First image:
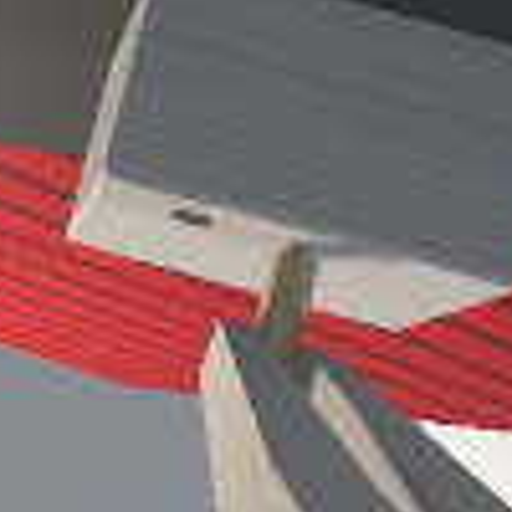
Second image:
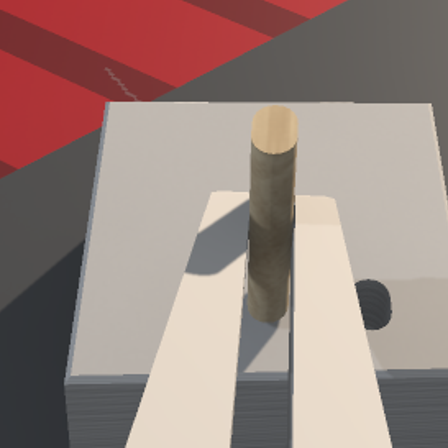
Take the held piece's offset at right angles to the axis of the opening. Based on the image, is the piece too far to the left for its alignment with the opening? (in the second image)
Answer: Yes
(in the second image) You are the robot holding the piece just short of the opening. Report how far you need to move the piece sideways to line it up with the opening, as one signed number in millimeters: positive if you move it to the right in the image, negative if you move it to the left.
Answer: +13.4 mm
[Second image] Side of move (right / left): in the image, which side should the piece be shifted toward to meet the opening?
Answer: Right
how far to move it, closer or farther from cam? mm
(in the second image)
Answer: farther, 1.5 mm
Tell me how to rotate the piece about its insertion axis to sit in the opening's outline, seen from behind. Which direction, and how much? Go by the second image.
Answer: Counterclockwise, 3 degrees
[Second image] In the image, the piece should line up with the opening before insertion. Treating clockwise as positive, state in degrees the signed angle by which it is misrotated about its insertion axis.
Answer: +3°
